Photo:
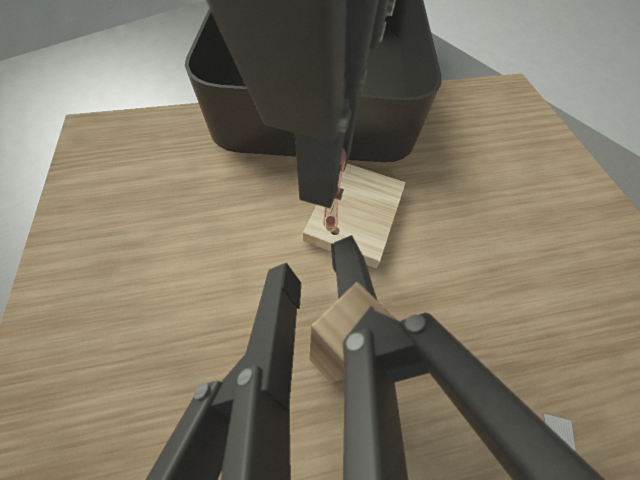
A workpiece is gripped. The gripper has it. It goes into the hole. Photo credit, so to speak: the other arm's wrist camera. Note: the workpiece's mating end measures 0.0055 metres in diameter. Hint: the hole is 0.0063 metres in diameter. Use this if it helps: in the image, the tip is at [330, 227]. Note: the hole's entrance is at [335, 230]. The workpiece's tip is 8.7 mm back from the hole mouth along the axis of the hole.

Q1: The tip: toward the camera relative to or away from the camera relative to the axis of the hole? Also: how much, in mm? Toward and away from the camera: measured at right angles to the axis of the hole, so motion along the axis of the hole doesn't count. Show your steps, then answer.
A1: Tip at [330, 227], hole at [335, 230]
Gap along the axis ≈ 8.7 mm
Pushed straight in, it lands at [329, 234]
Its miss has a component of 4.5 px toward the camera
Scale that way ≈ 1.34 px/mm
Offset = 4.5 / 1.34 = 3.4 mm
Answer: 3.4 mm toward
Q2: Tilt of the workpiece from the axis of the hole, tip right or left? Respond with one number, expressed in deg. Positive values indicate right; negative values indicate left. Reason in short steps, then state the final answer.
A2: Tip at [330, 227]
20 mm back along its center line: [331, 214]
If it were straight, that would be at [332, 209]
The difference has a component of 1.0 px left
At about 1.81 px/mm, that's 1.0 / 1.81 = 0.6 mm
Its rear end leans asin(0.6 / 20) = 2° that way, so its tip points right
Answer: 2
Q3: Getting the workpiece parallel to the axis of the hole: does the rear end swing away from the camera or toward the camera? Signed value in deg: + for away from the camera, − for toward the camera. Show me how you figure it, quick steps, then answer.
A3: If it were straight, the workpiece would be seen about 31° from end-on
It's seen about 20° from end-on
Its rear end leans 31 - 20 = 11° toward the camera, so its tip points away from the camera
Answer: 11
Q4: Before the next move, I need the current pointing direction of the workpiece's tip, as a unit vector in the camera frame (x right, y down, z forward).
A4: [0.02, 0.31, 0.95]
